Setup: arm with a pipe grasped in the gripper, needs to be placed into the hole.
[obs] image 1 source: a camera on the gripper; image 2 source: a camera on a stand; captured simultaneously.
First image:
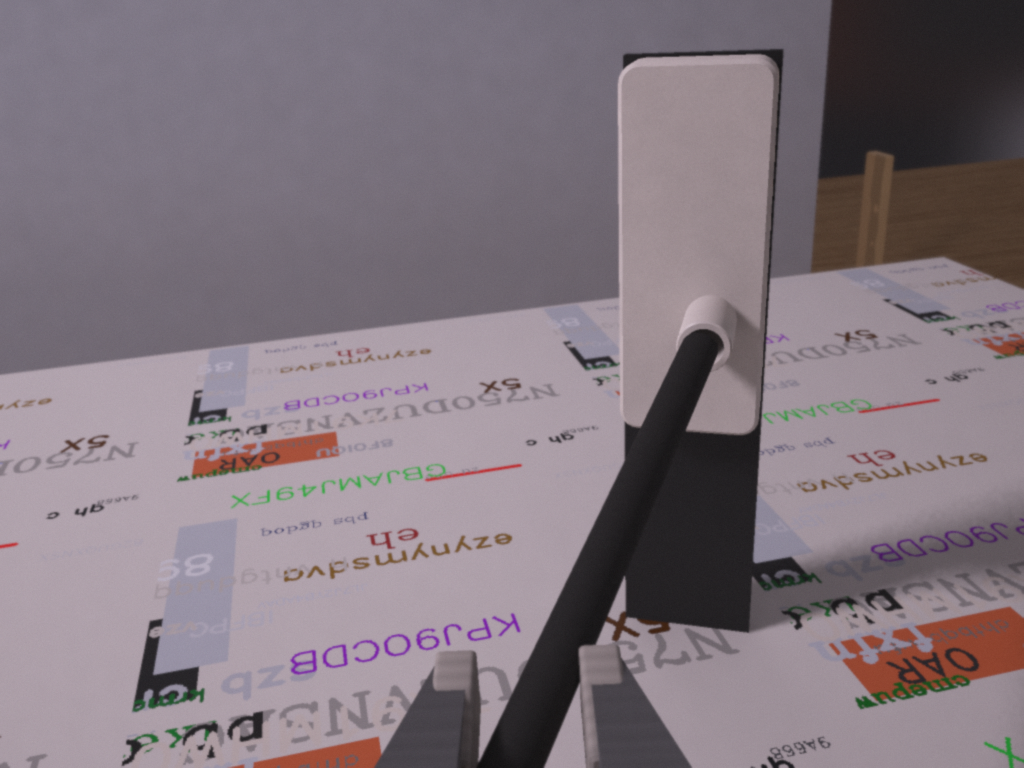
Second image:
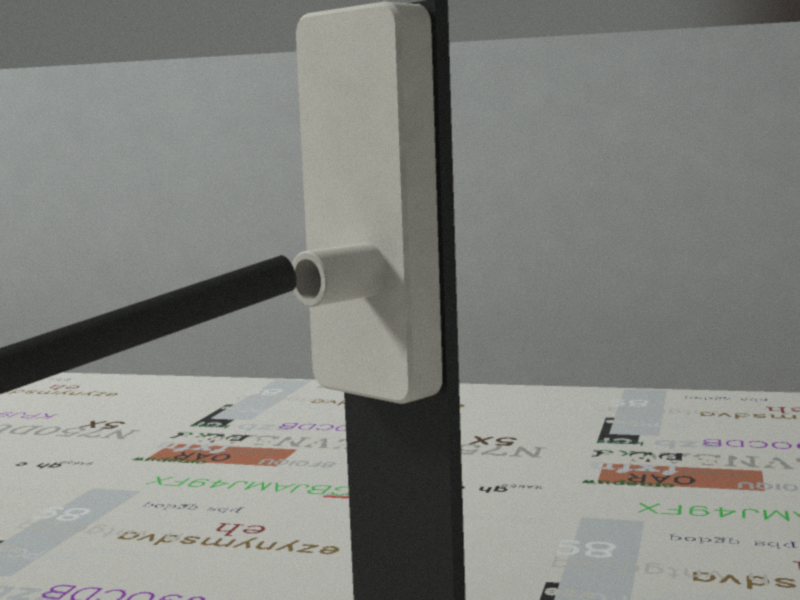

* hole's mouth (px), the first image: [703, 347]
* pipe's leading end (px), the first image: [699, 348]
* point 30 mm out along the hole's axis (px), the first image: [690, 402]
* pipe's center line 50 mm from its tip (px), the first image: [636, 489]
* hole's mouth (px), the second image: [307, 279]
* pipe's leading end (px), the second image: [285, 273]
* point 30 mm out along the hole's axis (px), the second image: [196, 296]
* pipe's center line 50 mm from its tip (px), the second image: [73, 346]
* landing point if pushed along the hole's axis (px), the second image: [305, 270]
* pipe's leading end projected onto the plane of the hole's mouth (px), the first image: [702, 339]
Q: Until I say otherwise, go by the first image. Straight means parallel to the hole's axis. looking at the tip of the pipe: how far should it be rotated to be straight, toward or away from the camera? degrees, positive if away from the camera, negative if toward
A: +11.8°
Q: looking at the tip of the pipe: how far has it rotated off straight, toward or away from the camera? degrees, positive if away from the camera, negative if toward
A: -11.8°
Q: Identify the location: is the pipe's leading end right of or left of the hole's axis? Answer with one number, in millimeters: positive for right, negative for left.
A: -1
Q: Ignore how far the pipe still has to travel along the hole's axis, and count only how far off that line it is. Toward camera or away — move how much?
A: 2 mm away from the camera.
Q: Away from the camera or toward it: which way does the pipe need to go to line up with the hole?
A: away
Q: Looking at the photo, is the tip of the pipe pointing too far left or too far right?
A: It's pointing too far right.
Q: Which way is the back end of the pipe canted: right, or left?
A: It's canted left.
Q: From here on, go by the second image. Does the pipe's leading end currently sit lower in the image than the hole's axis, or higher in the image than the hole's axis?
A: higher
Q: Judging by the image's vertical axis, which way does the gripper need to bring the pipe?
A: Down
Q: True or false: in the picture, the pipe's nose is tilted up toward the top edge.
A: True
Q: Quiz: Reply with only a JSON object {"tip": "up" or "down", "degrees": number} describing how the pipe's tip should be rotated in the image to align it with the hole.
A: {"tip": "down", "degrees": 8.9}
